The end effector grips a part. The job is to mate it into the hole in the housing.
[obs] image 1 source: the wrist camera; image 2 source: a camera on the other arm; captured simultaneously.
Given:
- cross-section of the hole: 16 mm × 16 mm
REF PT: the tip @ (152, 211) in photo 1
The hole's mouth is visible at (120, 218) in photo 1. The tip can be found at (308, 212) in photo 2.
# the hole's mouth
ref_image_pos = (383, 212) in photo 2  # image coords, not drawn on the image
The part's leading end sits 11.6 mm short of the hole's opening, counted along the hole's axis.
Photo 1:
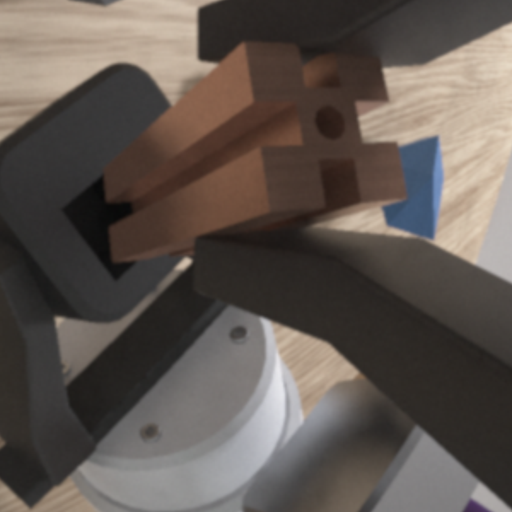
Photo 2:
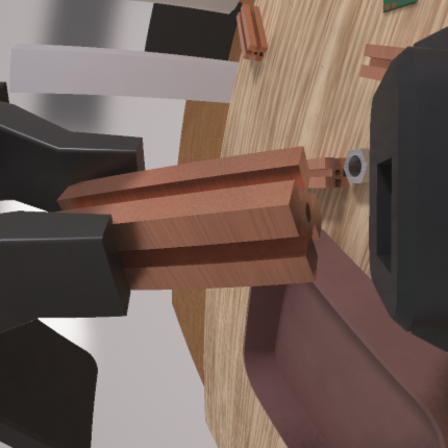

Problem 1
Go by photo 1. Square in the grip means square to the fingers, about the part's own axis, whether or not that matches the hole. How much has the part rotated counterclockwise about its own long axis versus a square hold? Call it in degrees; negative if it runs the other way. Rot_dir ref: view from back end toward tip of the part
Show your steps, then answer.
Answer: Across its tip, its midline runs from (147, 166) to (158, 258)
Square in the fingers, that would run from (149, 166) to (155, 258)
So it's rolled about 3° counterclockwise
Answer: 3

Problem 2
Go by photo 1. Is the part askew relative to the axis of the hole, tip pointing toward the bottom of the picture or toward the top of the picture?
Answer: Down

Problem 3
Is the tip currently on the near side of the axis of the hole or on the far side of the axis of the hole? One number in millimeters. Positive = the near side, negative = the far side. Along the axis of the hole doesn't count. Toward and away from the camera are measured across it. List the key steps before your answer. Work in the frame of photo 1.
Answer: Photo 1: tip at (152, 211), hole at (120, 218)
Photo 2: tip at (308, 212), hole at (383, 212)
Let g be the gap along the axis, d the offset away from photo 1's camera, and s the offset downward in photo 1
s ≈ 0.0 mm
In photo 1 it looks 5.3 mm out along the axis: 0.46 g + 0.89 d = 5.3
In photo 2 it looks 11.5 mm out along the axis: 0.99 g - 0.07 d - 0.12 s = 11.5
Solving: g = 11.6 mm, d = 0.0 mm
Answer: 0.0

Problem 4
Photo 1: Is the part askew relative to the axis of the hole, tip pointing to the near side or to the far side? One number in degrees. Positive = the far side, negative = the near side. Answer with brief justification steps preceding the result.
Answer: Tip at (152, 211)
50 mm back along its center line: (320, 127)
If it were straight, that would be at (401, 161)
The difference has a component of 63.6 px to the near side
At about 6.67 px/mm, that's 63.6 / 6.67 = 9.5 mm
Its back end leans asin(9.5 / 50) = 11° that way, so its tip points to the far side
Answer: 11

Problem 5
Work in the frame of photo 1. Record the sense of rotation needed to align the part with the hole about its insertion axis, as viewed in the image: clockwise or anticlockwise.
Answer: anticlockwise

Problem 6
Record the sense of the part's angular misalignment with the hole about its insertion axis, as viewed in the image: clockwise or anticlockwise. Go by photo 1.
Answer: clockwise

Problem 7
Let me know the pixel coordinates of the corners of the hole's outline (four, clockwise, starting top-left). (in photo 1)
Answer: (60, 209), (124, 155), (174, 225), (115, 282)

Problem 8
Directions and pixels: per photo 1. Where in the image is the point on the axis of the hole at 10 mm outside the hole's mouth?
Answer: (148, 212)

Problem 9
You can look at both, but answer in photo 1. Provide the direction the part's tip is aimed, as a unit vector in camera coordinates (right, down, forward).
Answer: [-0.32, 0.26, 0.91]

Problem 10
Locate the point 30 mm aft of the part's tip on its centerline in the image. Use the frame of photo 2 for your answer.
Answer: (148, 229)

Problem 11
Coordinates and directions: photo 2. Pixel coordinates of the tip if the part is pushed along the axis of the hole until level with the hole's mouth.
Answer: (383, 212)

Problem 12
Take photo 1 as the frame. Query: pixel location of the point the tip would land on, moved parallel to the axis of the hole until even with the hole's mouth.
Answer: (120, 218)

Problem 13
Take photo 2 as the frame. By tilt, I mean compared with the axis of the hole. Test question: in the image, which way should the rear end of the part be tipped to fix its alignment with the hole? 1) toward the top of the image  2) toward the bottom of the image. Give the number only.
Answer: 1

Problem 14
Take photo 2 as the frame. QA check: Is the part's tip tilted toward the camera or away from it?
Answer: The tip is tilted 10° toward the camera.

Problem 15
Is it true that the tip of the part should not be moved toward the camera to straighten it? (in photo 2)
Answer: Yes
